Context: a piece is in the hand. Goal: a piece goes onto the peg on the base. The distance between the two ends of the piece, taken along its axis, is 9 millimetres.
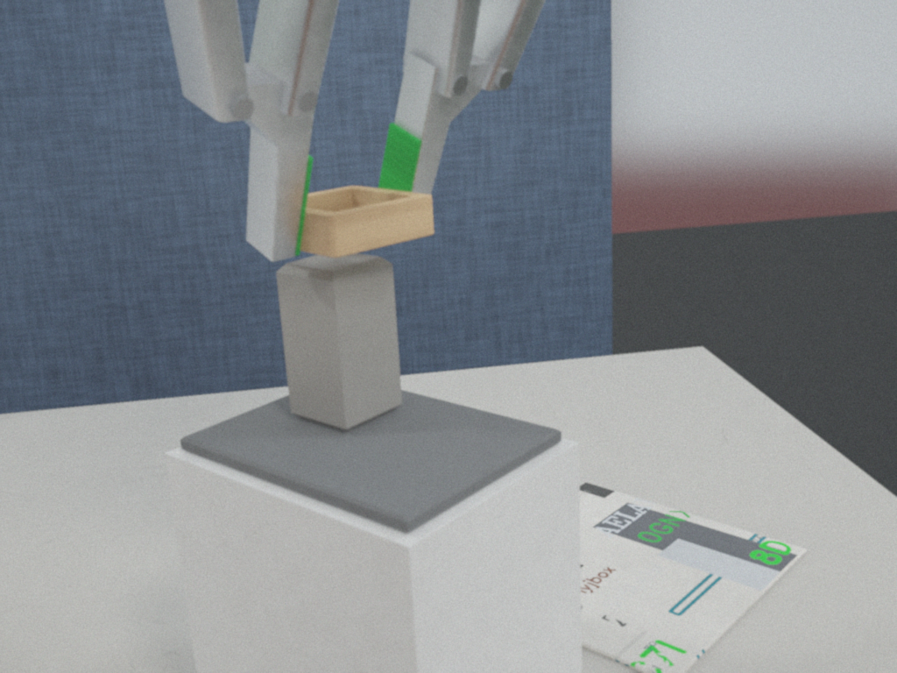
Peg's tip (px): [333, 260]
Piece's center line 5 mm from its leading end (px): [345, 217]
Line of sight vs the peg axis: 77°
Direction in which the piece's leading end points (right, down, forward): [0.05, 0.95, 0.30]
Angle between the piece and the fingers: 21°
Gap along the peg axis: 5 mm
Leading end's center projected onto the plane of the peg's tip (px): [348, 260]

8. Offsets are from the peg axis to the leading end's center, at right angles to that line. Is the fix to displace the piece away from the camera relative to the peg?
Yes

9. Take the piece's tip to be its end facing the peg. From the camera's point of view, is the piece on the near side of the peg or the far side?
The near side.

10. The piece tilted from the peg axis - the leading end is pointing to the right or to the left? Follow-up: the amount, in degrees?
0°

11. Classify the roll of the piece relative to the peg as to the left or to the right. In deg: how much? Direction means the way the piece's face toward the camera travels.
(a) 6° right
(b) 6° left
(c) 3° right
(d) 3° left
b

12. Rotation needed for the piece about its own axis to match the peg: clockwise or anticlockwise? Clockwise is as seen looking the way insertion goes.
Anticlockwise
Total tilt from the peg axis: 0°
